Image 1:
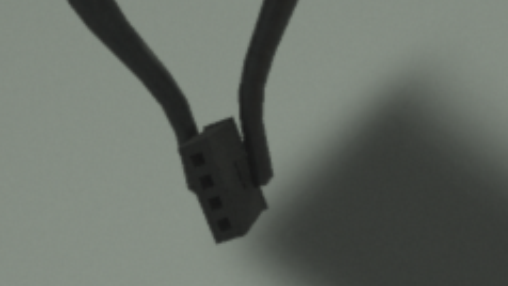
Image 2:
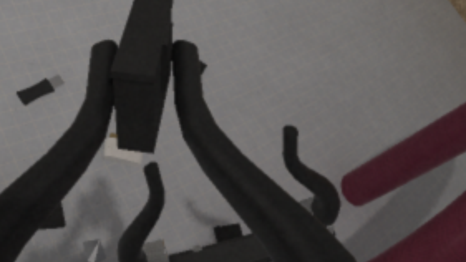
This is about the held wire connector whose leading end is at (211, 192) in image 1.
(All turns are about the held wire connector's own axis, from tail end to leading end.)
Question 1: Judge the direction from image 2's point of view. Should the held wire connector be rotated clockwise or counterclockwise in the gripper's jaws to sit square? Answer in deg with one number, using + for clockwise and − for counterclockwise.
-10
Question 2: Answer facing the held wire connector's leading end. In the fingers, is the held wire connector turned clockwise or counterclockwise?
counterclockwise
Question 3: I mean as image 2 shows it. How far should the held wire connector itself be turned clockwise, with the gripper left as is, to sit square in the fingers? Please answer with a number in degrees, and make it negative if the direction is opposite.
-10
